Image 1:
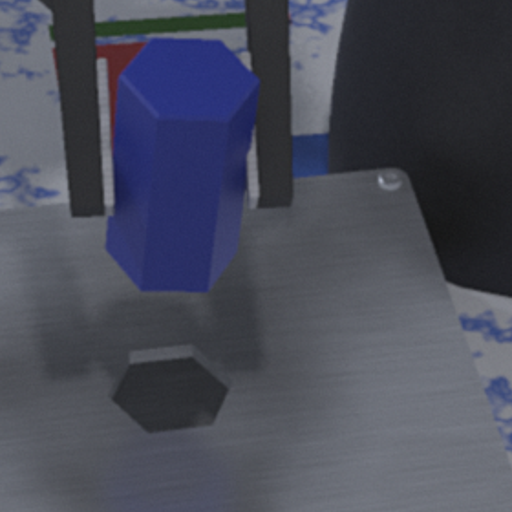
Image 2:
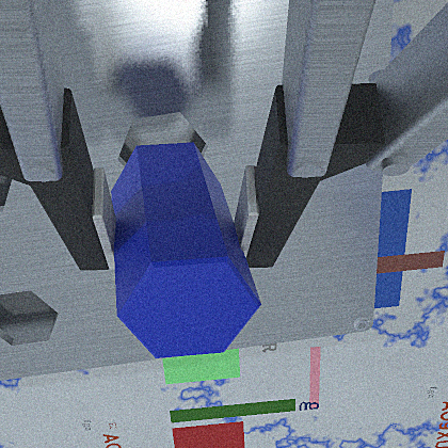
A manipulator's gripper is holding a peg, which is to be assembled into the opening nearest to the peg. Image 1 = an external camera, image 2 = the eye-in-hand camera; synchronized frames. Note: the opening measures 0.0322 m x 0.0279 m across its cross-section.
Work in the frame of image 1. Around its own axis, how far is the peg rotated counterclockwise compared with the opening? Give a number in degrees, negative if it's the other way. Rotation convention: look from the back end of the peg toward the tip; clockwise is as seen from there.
-7
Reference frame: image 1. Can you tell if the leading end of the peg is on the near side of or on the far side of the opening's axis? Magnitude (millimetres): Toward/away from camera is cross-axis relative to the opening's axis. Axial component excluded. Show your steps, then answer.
Image 1: tip at (171, 252), opening at (170, 388)
Image 2: tip at (165, 186), opening at (162, 152)
Let g be the gap along the axis, d the offset away from image 1's camera, and s the offset to the right in image 1
s ≈ -0.6 mm
In image 1 it looks 32.6 mm out along the axis: 0.67 g + 0.74 d = 32.6
In image 2 it looks 9.6 mm out along the axis: 0.43 g - 0.9 d + 0.1 s = 9.6
Solving: g = 39.6 mm, d = 8.2 mm
Final answer: far side, 8.2 mm
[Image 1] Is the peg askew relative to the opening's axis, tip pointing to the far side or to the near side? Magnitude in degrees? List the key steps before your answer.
Tip at (171, 252)
50 mm back along its center line: (187, 96)
If it were straight, that would be at (174, 94)
The difference has a component of 1.3 px to the near side
At about 2.91 px/mm, that's 1.3 / 2.91 = 0.4 mm
Its back end leans asin(0.4 / 50) = 0° that way
Final answer: 0 degrees
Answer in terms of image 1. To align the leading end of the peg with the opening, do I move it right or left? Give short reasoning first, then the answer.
Tip at (171, 252), opening at (170, 388)
Gap along the axis ≈ 39.4 mm
Pushed straight in, it lands at (168, 364)
Its miss has a component of 2.5 px left
Scale that way ≈ 3.97 px/mm
Offset = 2.5 / 3.97 = 0.6 mm
Final answer: right
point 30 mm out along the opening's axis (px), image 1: (172, 304)
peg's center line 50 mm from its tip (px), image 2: (187, 295)
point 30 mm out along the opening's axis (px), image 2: (165, 195)
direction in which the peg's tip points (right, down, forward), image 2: [-0.11, -0.58, 0.81]
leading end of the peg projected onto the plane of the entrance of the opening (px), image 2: (161, 130)
